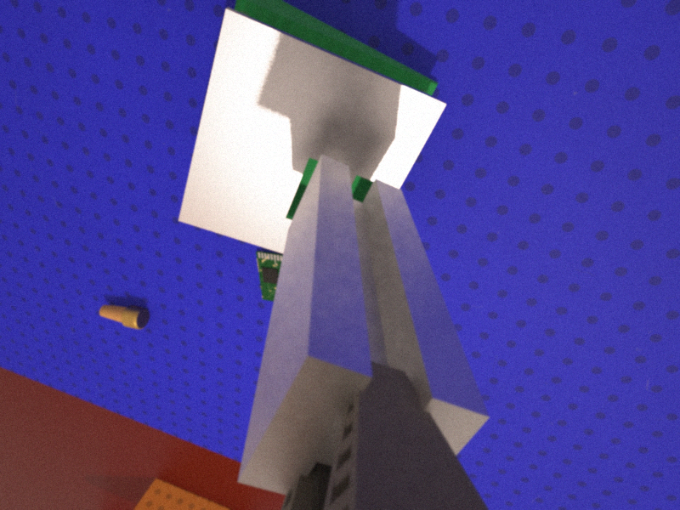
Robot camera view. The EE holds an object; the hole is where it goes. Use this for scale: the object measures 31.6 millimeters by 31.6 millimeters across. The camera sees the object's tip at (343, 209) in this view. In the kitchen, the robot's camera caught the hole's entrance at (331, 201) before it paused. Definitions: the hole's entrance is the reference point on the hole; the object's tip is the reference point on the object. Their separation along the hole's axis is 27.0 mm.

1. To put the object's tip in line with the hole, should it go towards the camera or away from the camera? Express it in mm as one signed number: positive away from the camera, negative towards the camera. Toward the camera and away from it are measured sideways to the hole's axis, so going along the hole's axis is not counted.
13
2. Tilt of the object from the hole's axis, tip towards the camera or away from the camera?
away
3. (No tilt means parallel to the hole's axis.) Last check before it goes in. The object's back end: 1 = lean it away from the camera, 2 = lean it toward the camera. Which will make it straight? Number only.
1
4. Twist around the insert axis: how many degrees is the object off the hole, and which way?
3°, clockwise
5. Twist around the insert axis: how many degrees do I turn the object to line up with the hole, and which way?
3°, counterclockwise
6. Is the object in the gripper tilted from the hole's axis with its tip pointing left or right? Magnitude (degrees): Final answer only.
1° left
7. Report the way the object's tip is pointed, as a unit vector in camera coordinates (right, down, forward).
[-0.02, -0.48, 0.88]
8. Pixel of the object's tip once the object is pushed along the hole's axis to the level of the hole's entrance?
(343, 175)
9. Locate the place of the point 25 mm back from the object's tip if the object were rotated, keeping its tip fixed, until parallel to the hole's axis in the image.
(344, 250)
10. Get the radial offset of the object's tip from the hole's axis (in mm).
14
